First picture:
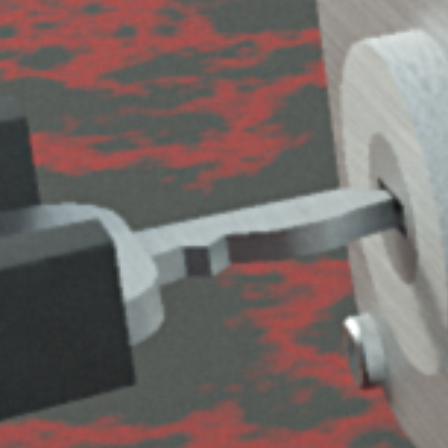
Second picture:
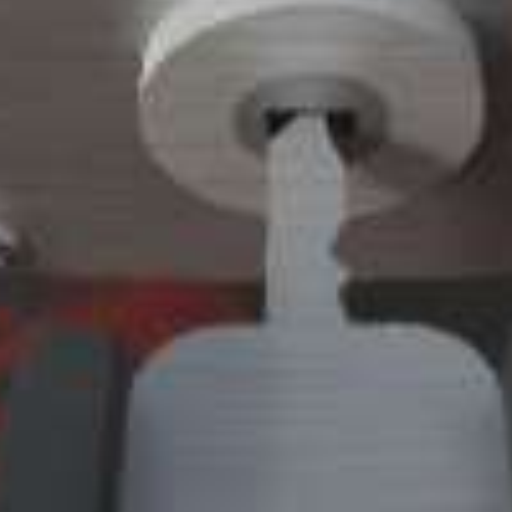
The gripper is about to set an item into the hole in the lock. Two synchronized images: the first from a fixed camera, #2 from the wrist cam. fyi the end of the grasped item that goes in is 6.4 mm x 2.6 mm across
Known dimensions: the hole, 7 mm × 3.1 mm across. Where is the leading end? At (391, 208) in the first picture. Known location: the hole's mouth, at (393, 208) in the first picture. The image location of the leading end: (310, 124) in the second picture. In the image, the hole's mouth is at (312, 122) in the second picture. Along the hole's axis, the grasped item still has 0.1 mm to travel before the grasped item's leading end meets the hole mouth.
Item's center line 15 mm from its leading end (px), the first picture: (204, 249)
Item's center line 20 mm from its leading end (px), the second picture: (314, 338)
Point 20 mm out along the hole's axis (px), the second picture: (315, 336)
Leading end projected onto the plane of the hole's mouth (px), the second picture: (310, 122)
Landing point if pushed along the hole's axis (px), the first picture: (392, 208)

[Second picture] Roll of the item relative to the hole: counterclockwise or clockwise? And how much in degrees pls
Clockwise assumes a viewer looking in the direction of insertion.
0°

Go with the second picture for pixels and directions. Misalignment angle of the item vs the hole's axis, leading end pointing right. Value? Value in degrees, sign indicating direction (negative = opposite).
0
